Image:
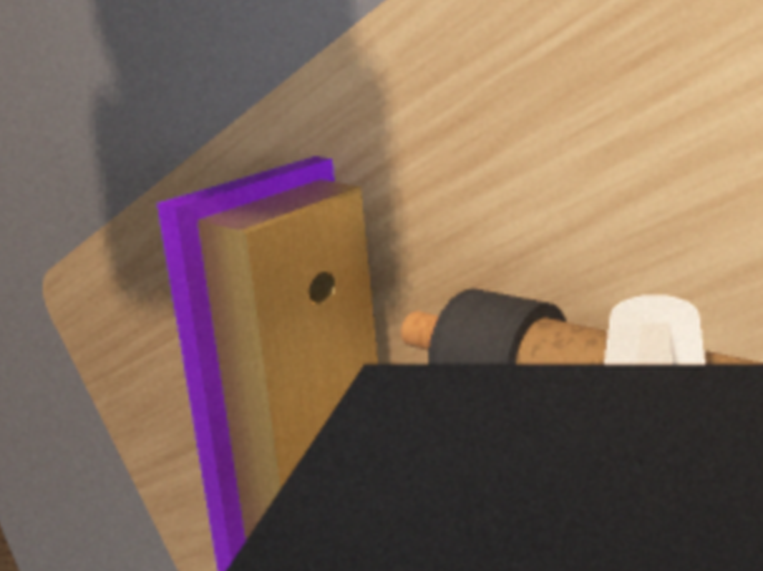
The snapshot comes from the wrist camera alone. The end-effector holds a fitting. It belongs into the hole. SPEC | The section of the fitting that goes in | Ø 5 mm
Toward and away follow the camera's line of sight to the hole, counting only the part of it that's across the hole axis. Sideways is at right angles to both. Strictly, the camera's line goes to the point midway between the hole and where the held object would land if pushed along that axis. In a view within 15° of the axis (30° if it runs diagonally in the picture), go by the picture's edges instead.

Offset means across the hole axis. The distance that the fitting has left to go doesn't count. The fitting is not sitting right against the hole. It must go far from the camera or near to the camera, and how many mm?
Far from the camera, by 6.7 mm.

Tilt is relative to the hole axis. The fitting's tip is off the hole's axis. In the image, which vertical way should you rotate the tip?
Up

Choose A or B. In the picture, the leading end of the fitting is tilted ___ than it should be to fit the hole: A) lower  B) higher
A

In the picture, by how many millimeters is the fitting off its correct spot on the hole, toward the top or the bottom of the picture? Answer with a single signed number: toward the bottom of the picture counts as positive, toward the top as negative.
+2.2 mm

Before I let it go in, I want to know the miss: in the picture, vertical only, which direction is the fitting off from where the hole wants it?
Down
